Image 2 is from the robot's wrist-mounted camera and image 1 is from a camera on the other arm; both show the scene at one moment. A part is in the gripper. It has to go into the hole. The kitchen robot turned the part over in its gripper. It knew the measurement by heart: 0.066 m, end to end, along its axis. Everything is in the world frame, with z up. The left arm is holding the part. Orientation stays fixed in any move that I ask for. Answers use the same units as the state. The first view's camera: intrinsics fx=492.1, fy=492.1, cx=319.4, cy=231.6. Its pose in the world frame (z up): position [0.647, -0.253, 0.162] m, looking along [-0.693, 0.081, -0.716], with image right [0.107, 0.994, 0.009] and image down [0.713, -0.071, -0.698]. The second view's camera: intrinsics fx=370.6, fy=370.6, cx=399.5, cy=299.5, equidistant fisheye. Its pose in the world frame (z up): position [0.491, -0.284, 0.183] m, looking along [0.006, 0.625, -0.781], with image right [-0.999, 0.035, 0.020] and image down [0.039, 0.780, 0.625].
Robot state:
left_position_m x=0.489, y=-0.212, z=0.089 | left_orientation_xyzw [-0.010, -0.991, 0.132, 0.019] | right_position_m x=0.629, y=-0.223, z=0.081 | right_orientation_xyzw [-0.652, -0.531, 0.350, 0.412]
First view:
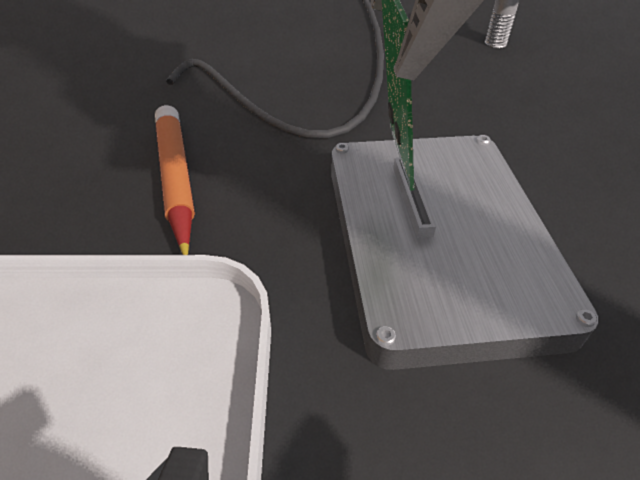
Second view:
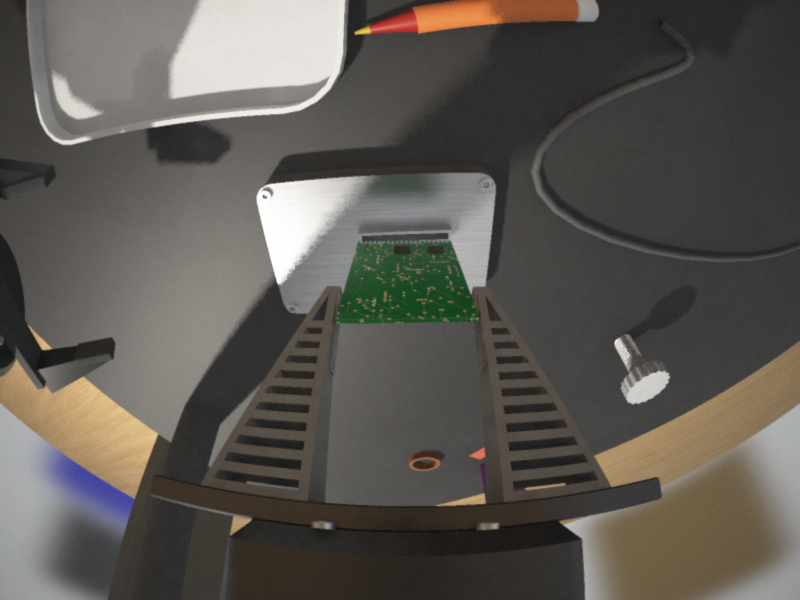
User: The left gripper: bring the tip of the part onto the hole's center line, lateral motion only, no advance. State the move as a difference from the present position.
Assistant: x=-0.001, y=0.008, z=0.000

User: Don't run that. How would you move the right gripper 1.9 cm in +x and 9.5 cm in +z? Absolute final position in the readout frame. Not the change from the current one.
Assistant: x=0.648, y=-0.223, z=0.176
